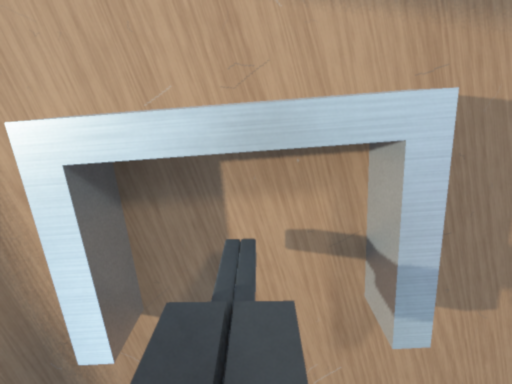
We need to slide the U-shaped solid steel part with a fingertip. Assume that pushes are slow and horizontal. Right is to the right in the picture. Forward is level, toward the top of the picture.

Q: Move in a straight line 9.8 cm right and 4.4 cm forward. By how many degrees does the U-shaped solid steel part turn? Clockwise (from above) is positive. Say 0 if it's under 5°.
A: -8

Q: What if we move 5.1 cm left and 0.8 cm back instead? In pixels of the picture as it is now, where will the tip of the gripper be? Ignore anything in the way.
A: [124, 265]
